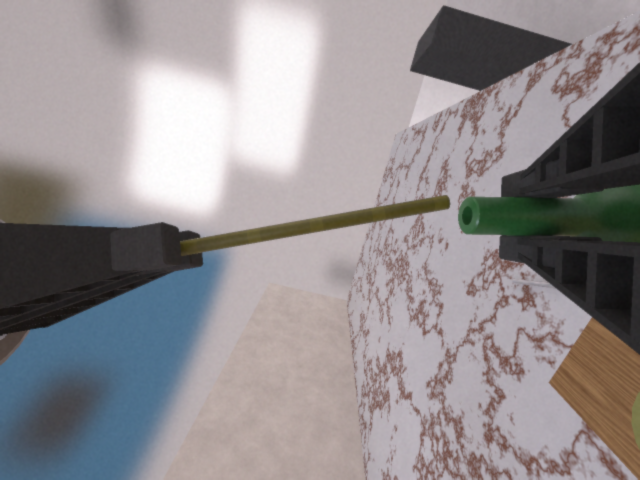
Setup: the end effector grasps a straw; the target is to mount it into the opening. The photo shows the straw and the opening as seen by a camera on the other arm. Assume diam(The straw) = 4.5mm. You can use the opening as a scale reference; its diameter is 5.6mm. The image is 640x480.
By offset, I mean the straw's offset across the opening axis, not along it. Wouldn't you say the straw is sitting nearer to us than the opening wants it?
No
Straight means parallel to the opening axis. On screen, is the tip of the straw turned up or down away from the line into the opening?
up
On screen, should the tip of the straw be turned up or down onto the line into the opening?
down
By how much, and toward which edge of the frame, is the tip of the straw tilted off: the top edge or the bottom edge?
10.8° toward the top edge
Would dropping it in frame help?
Yes
